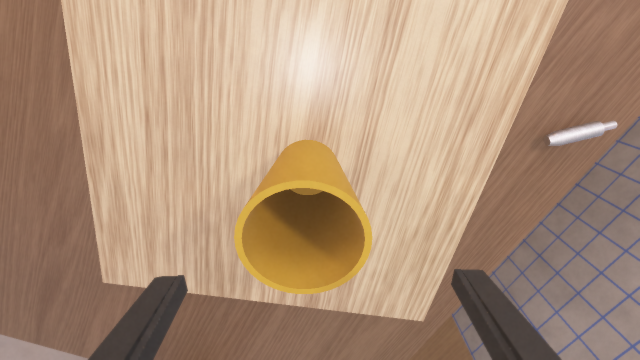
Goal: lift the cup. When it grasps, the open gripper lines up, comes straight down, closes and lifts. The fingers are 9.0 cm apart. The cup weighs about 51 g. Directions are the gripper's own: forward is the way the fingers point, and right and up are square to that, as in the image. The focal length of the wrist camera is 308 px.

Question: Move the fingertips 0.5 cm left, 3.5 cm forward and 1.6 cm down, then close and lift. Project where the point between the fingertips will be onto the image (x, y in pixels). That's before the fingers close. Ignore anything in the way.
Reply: (308, 251)

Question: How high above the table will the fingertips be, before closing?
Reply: 9.1 cm

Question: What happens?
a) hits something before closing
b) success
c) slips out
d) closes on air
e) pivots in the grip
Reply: d

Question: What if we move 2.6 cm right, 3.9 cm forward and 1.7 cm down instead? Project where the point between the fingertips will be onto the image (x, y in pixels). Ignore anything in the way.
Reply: (373, 248)

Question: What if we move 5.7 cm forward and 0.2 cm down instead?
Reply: (318, 202)
